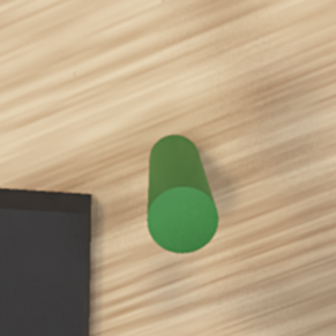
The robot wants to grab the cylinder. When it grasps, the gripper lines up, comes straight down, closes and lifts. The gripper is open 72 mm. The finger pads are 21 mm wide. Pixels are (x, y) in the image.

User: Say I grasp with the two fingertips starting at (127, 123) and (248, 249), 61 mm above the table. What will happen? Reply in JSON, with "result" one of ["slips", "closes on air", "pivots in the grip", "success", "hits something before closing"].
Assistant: {"result": "success"}
